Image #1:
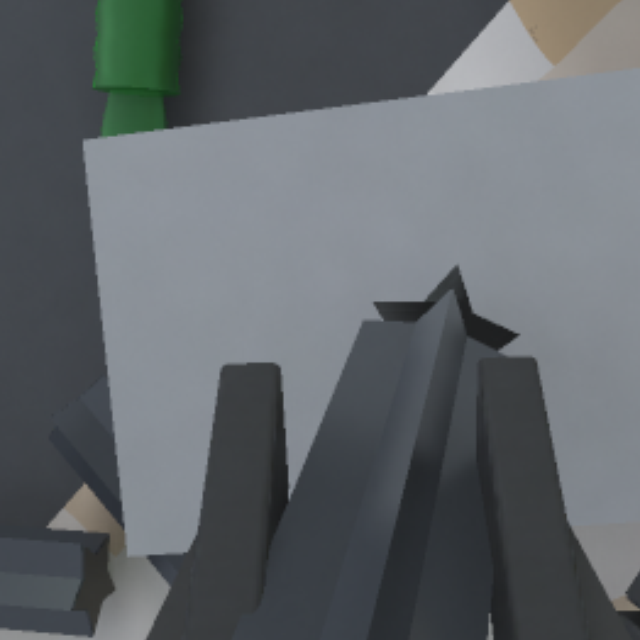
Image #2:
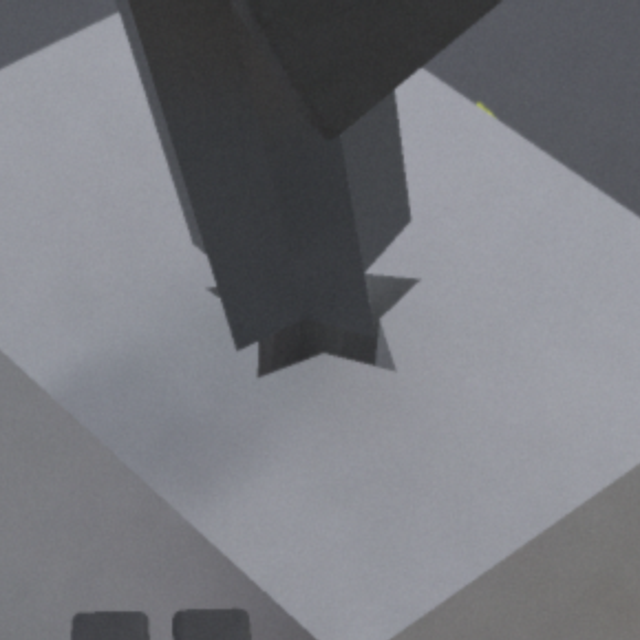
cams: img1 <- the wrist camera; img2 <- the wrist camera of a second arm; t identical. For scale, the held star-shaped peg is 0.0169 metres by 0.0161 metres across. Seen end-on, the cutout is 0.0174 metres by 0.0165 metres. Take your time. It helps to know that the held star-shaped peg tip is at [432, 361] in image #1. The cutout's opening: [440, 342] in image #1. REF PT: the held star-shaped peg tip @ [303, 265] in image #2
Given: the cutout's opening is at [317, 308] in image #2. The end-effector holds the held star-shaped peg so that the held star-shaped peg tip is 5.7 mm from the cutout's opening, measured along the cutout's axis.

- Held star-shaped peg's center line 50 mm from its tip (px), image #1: [380, 574]
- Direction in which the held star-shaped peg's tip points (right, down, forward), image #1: [0.07, -0.34, 0.94]
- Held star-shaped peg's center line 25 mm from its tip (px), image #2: [254, 51]
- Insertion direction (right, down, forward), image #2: [-0.02, 0.60, 0.80]
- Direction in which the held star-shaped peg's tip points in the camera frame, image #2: [0.15, 0.37, 0.92]
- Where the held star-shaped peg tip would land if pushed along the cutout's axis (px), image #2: [300, 319]
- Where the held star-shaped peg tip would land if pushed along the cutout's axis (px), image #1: [443, 359]

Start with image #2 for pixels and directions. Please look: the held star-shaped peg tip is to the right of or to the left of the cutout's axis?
Left

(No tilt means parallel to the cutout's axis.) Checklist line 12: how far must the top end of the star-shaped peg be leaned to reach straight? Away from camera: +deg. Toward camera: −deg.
16°

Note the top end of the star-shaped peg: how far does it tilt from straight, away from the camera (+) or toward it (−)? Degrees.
-16°

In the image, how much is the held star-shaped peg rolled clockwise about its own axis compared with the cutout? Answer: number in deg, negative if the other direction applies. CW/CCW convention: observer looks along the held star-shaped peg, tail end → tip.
4

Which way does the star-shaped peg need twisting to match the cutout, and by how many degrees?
Counterclockwise, 4°

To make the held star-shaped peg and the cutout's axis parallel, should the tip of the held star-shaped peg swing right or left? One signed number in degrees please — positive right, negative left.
-9

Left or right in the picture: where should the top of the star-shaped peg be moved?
Right

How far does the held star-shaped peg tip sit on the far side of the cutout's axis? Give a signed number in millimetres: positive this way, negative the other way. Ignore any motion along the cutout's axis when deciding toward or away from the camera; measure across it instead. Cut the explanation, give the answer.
-1.4

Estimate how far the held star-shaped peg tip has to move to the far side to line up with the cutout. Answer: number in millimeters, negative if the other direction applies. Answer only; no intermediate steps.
1.4
